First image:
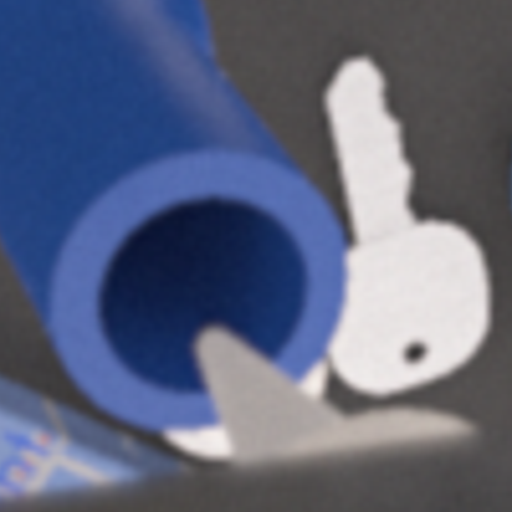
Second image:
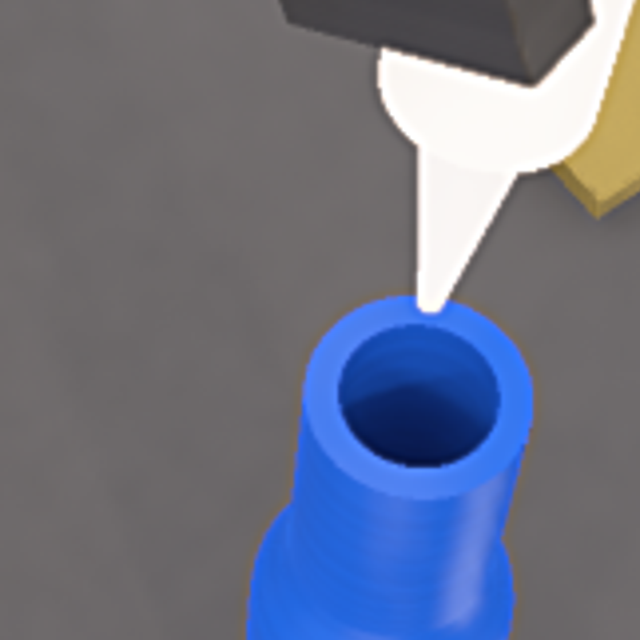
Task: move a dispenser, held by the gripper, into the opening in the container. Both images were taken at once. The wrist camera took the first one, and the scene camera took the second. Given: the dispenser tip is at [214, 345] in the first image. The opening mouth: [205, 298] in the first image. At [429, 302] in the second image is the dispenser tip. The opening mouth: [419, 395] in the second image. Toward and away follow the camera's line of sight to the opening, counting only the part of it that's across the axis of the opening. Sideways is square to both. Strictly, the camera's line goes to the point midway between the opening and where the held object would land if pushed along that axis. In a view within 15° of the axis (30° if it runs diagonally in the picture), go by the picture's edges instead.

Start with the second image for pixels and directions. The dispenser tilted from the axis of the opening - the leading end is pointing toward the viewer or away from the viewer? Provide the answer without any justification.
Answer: Toward
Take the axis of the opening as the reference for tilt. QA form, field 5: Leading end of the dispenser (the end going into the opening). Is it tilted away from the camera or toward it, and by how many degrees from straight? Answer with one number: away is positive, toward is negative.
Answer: -6°
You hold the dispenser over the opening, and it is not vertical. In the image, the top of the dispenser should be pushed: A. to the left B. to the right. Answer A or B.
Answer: A
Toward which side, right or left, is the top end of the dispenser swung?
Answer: right
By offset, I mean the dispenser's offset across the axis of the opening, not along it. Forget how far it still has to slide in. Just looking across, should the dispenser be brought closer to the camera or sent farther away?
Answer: closer
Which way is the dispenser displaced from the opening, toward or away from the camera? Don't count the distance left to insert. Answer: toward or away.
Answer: away
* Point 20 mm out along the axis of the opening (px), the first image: [304, 450]
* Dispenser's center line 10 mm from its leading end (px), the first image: [261, 410]
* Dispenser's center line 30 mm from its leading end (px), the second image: [489, 84]
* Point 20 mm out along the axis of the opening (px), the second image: [440, 282]
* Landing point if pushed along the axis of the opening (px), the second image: [419, 360]
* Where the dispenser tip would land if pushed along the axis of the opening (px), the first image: [165, 269]
